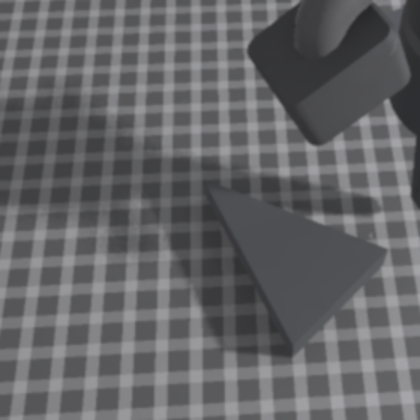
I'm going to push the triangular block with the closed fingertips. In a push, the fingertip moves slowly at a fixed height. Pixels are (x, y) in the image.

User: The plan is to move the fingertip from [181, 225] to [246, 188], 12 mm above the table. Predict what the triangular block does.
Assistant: It slides, and turns clockwise by about 20° (seen from above).
